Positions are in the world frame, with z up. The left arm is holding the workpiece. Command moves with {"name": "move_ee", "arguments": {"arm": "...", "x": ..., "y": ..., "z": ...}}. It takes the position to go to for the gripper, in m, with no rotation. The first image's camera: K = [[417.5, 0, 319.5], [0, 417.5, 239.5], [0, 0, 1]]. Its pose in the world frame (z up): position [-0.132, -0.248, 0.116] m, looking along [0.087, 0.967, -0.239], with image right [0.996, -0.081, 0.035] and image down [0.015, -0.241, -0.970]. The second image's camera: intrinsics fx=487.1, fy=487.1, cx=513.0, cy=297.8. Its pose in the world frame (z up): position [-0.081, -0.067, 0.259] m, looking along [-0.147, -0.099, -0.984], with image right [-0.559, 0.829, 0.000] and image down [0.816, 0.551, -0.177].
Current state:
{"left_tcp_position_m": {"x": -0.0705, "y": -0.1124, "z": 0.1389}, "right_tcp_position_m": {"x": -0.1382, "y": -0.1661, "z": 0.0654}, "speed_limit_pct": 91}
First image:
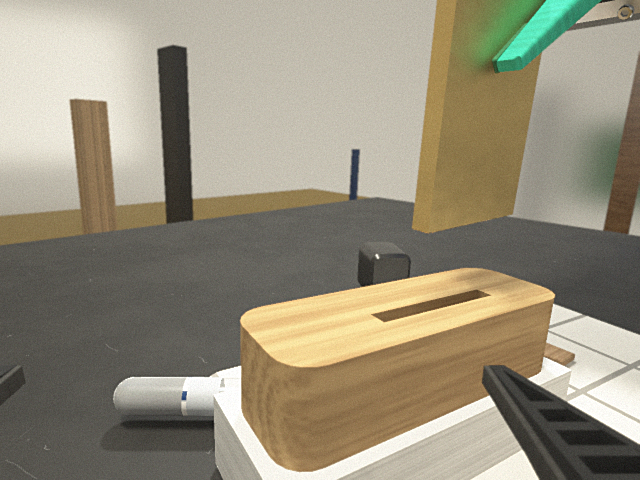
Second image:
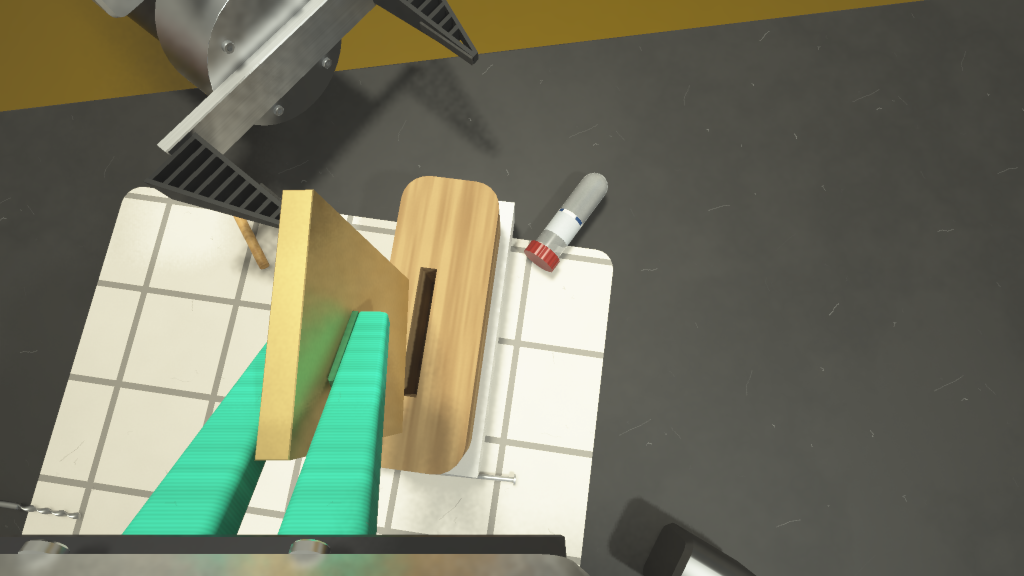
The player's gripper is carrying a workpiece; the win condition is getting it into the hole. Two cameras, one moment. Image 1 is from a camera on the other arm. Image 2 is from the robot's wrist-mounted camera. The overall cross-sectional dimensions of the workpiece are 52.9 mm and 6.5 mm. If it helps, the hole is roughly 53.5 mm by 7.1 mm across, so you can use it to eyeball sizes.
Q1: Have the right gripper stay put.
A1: {"name": "move_ee", "arguments": {"arm": "right", "x": -0.1382, "y": -0.1661, "z": 0.0654}}

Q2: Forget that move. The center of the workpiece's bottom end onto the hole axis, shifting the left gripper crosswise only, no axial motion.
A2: {"name": "move_ee", "arguments": {"arm": "left", "x": -0.0808, "y": -0.1176, "z": 0.1389}}
